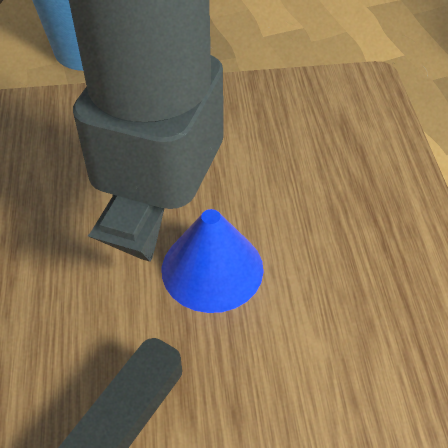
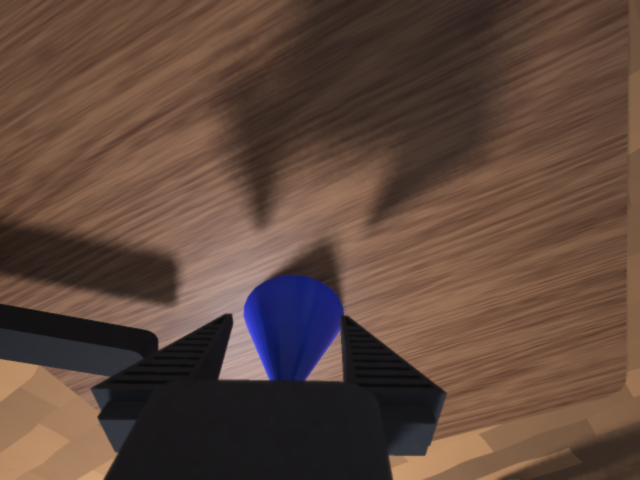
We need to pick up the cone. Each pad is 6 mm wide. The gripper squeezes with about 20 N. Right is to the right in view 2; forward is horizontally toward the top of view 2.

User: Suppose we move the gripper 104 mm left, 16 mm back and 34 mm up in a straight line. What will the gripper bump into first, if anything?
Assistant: Nothing
